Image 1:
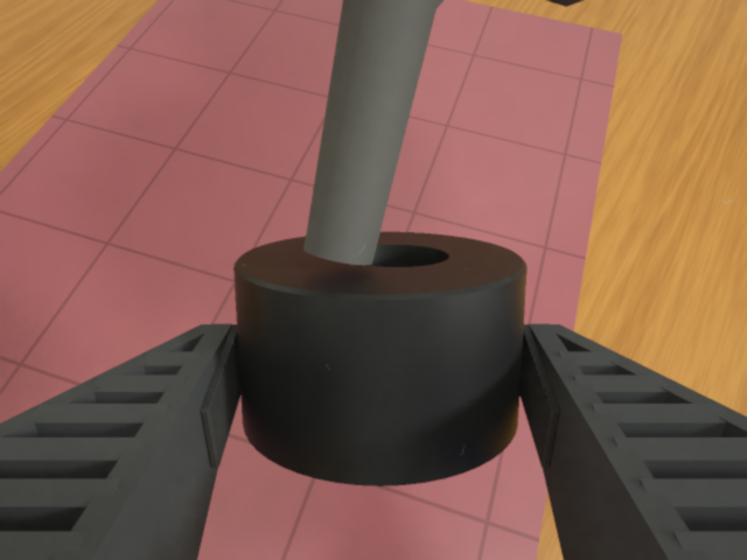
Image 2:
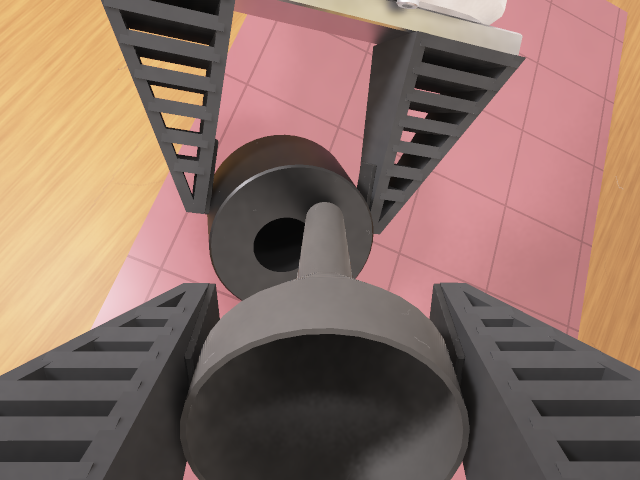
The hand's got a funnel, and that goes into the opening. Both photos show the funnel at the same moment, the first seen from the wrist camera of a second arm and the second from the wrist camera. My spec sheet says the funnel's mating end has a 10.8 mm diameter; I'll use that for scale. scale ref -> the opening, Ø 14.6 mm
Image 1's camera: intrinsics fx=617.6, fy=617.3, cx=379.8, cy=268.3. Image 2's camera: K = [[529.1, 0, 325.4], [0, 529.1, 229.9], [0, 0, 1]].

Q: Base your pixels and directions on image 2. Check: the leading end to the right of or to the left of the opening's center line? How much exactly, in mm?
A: 11 mm right
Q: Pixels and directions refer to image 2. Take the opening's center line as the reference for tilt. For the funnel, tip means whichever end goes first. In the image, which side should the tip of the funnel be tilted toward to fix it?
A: Left
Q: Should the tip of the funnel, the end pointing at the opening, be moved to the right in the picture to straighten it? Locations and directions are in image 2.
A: No
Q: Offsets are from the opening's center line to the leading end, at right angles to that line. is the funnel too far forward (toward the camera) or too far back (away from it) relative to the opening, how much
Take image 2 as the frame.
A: too far forward, 4 mm
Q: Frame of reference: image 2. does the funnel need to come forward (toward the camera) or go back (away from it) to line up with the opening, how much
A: back, 4 mm
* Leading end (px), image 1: (338, 255)
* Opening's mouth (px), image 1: (396, 255)
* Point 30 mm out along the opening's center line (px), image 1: (398, 24)
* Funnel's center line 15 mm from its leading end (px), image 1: (363, 134)
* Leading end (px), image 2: (324, 219)
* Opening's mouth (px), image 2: (284, 245)
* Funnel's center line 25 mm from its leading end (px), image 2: (324, 278)
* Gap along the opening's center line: 2 mm
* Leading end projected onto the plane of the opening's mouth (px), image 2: (323, 215)
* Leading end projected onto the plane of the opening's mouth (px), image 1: (338, 270)
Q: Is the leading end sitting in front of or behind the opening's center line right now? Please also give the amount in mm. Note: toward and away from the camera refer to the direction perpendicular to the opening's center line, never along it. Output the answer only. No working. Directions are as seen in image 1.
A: 9 mm in front
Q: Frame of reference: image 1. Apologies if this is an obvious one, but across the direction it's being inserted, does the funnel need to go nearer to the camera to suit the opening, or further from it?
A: further
